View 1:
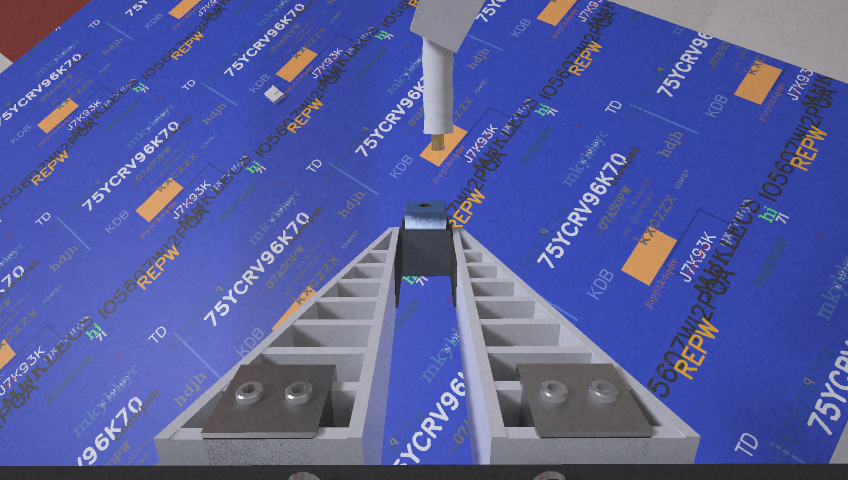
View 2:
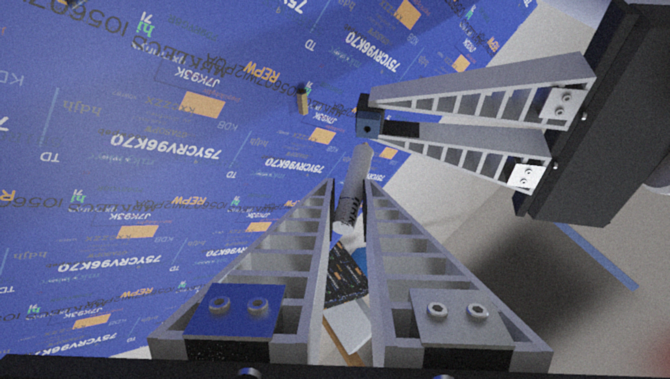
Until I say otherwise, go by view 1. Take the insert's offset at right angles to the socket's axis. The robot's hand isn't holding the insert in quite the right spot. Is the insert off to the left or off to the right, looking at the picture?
It's off to the right.
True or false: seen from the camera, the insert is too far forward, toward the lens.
True
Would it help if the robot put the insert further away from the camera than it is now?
Yes
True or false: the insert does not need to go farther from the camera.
False
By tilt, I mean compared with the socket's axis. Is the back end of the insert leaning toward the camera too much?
No
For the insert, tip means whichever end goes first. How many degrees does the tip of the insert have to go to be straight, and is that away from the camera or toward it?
2°, away from the camera
